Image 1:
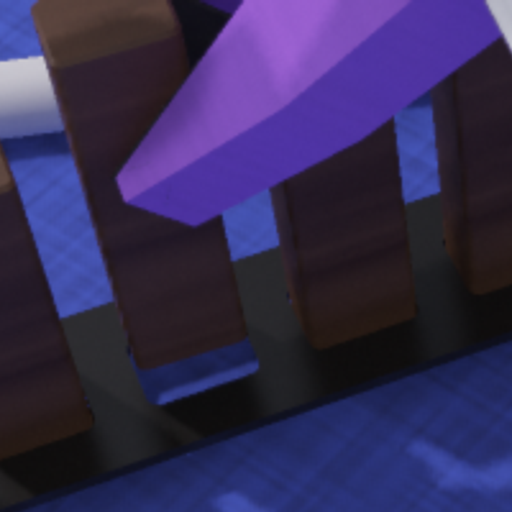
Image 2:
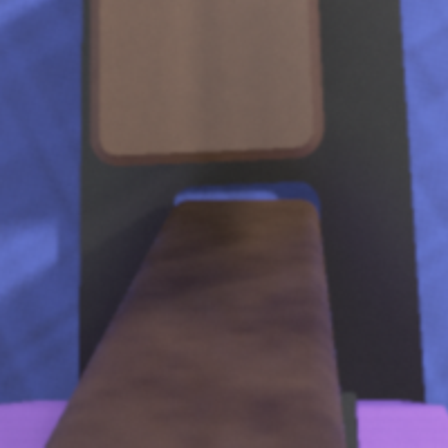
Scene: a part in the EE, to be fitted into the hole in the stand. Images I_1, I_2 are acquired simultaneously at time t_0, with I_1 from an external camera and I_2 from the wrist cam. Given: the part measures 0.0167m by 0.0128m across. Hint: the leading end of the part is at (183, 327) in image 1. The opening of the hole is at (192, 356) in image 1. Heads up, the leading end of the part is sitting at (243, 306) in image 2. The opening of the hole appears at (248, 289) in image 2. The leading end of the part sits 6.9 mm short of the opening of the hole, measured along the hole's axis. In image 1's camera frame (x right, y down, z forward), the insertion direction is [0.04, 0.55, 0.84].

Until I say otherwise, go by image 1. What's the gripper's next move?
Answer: Twist the part 2° counterclockwise, as seen from its tail end. Then slide it straight in.
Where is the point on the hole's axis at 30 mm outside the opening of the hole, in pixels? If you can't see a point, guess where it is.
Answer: (156, 215)
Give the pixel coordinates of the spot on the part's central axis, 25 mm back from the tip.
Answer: (152, 206)
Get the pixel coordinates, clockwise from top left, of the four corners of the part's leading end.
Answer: (121, 314), (223, 283), (245, 339), (142, 371)
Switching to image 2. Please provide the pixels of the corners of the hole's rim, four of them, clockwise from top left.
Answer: (172, 187), (318, 181), (327, 395), (174, 402)
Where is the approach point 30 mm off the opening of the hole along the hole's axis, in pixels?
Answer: (232, 401)
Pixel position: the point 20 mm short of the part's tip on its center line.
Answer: (231, 382)
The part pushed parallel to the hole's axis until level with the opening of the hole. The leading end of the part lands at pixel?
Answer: (246, 286)
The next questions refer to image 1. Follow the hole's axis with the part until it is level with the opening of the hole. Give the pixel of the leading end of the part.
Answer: (191, 357)
